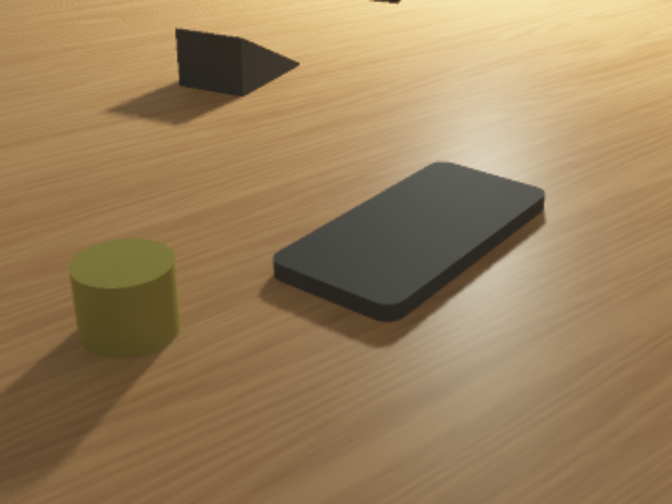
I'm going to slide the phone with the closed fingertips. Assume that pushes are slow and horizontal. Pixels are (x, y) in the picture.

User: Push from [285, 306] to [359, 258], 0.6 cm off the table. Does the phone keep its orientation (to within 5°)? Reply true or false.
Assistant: true
